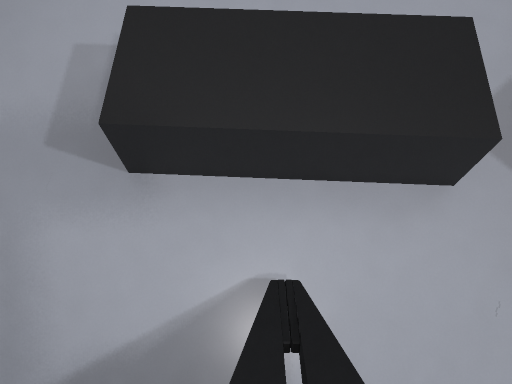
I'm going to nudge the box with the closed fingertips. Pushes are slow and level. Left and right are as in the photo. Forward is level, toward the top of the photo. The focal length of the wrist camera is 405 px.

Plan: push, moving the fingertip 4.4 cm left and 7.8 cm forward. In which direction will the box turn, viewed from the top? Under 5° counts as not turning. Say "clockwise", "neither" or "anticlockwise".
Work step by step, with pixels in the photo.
The push goes from (284, 283) to (174, 96).
In the photo, it goes mostly up.
The center of mass is at (294, 97). Projected to the push's height, it's at (292, 114).
The push's line passes left of the center of mass.
Pushing up, left of the center of mass, turns it clockwise.
Answer: clockwise
